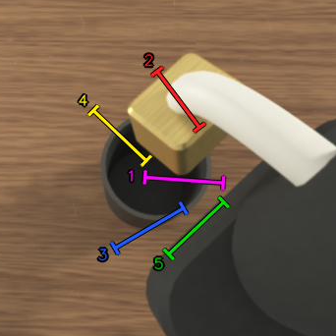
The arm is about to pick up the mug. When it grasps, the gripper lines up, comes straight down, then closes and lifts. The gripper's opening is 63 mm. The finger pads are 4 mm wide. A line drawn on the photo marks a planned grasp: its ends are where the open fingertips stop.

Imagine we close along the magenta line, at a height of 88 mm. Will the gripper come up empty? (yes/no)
no
